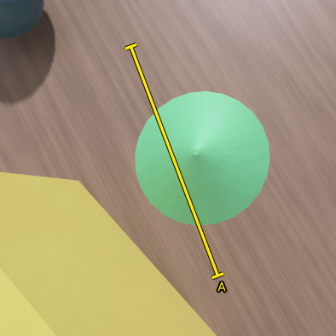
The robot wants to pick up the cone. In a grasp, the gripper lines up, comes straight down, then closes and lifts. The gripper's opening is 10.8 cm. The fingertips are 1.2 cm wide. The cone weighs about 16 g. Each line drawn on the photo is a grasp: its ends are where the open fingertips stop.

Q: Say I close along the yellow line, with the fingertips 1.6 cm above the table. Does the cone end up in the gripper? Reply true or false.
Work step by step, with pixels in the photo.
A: Open fingertips: (130, 46) and (217, 275)
Way in: clear.
Between the pads: nothing. They close 0.1 cm short of it.
Answer: false
